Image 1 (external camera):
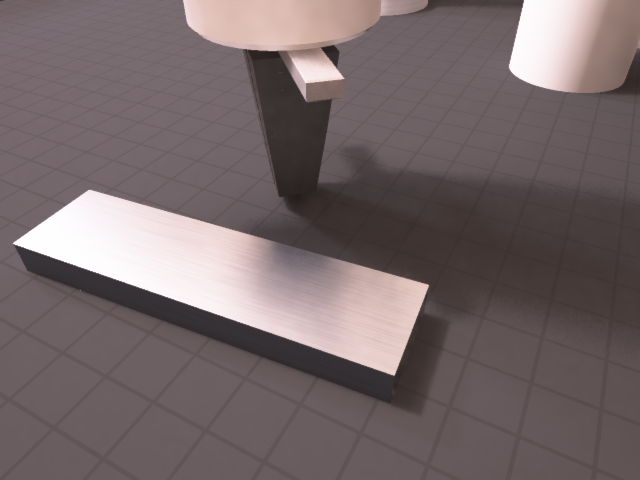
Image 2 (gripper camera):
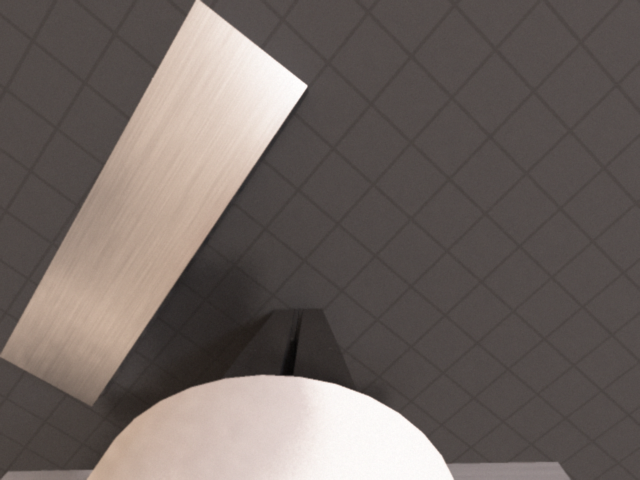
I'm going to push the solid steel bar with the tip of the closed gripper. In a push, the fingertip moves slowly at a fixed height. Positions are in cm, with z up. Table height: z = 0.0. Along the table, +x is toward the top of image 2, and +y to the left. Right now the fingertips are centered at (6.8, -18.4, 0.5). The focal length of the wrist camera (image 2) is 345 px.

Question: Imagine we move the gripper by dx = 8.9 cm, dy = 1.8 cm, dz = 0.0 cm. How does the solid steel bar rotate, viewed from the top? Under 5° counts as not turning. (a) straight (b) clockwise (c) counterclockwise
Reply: c

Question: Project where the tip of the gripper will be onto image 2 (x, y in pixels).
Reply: (234, 60)

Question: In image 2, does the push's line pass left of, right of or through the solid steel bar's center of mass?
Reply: Right of it
